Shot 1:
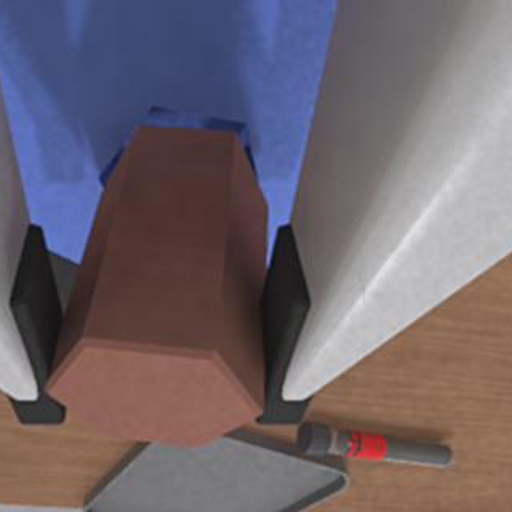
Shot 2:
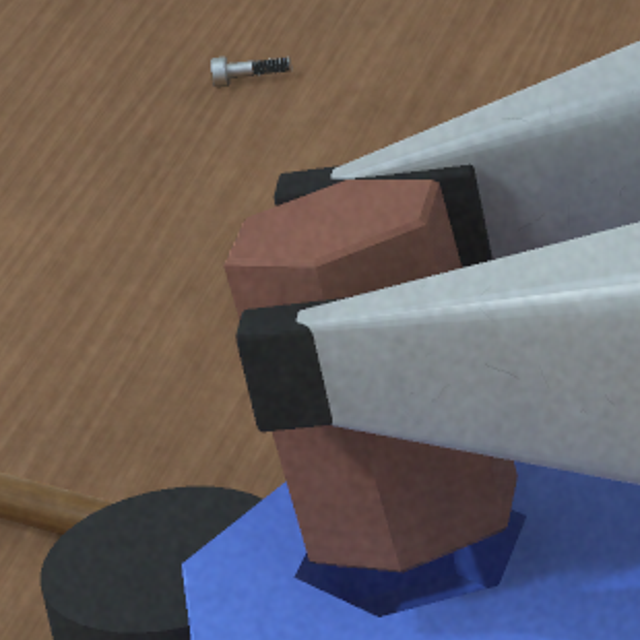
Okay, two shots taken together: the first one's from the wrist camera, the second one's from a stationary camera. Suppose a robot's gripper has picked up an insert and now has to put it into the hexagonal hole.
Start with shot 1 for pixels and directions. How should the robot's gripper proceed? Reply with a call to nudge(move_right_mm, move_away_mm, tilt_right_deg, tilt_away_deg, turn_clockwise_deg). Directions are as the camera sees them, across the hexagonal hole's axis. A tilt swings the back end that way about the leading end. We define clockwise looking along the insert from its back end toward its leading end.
nudge(-0.3, 1.5, 9, -6, 10)
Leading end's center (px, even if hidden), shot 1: (184, 196)
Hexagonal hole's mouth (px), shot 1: (182, 191)
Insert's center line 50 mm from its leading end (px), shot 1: (154, 382)
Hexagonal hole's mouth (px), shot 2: (410, 546)
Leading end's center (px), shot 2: (415, 523)
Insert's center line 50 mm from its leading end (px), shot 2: (338, 244)
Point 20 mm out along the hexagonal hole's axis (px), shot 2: (393, 443)
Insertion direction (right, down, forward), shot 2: [0.17, 0.89, 0.43]
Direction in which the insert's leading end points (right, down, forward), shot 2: [0.27, 0.92, 0.28]
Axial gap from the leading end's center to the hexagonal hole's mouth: 4.5 mm
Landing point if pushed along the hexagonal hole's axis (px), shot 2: (419, 546)
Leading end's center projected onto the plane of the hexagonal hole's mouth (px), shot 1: (183, 185)
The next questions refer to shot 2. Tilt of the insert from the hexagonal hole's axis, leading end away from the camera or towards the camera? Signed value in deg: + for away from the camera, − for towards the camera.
-9
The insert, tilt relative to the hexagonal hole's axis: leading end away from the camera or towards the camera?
Towards
